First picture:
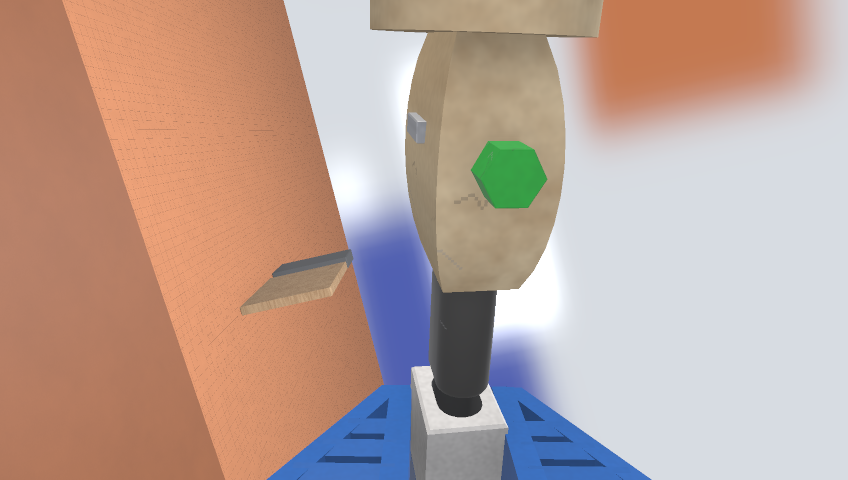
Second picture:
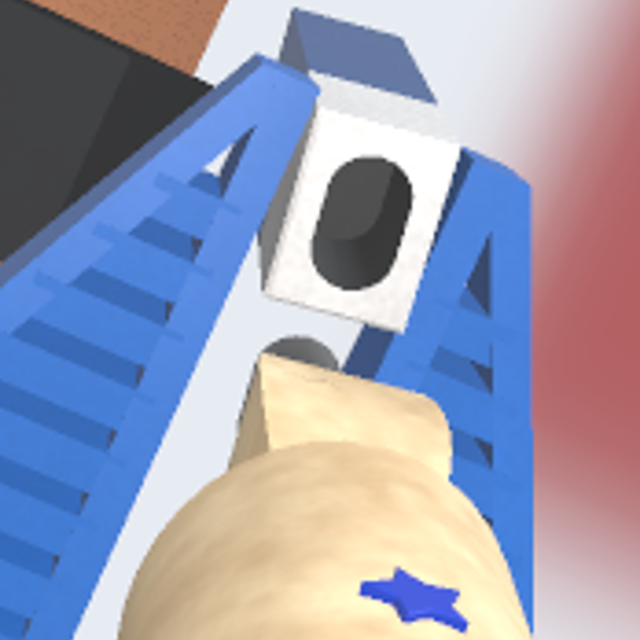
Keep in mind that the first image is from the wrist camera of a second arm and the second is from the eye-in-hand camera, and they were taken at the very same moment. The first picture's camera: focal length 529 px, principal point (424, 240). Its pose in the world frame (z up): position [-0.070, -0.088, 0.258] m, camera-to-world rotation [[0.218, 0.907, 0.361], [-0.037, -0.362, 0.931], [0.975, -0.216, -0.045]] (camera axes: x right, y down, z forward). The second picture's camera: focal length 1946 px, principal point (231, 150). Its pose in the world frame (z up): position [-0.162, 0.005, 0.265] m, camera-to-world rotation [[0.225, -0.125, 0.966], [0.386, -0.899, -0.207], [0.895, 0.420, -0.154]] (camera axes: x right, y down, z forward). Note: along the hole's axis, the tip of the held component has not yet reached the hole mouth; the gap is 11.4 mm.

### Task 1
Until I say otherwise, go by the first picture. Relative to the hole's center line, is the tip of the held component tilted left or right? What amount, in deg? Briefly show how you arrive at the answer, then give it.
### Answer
Tip at (457, 372)
30 mm back along its center line: (475, 108)
If it were straight, that would be at (475, 109)
The difference has a component of 0.8 px left
At about 10.44 px/mm, that's 0.8 / 10.44 = 0.1 mm
Its tail end leans asin(0.1 / 30) = 0° that way
=> 0°
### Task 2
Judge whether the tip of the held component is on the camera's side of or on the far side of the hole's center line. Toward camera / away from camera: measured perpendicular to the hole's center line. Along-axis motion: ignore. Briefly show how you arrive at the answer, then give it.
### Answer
The first picture: tip at (457, 372), hole at (456, 393)
The second picture: tip at (288, 402), hole at (361, 223)
Let g be the gap along the axis, d the offset away from the first picture's camera, and s the offset to the right in the first picture
s ≈ -0.1 mm
In the first picture it looks 2.3 mm out along the axis: 0.8 g + 0.6 d = 2.3
In the second picture it looks 10.5 mm out along the axis: 0.27 g - 0.66 d + 0.7 s = 10.5
Solving: g = 11.4 mm, d = -11.4 mm
=> camera's side
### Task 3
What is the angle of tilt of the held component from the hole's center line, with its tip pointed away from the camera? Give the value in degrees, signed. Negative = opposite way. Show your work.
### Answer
Tip at (457, 372)
30 mm back along its center line: (475, 108)
If it were straight, that would be at (475, 109)
The difference has a component of 0.2 px away from the camera
At about 1.31 px/mm, that's 0.2 / 1.31 = 0.2 mm
Its tail end leans asin(0.2 / 30) = 0° that way
=> 0
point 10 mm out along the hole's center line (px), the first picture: (460, 332)
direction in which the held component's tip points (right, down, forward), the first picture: [-0.03, 0.93, 0.36]
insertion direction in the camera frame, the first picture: [-0.04, 0.93, 0.36]
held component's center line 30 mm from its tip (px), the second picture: (309, 595)
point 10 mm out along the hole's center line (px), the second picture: (372, 262)
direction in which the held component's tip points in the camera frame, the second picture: [-0.01, -0.22, 0.97]
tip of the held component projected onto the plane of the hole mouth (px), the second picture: (282, 348)
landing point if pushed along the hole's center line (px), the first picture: (451, 449)
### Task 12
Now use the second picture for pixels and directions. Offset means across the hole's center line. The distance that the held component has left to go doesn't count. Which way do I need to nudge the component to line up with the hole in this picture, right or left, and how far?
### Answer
Right, 7.4 mm
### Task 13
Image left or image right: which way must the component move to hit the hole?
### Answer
Image right
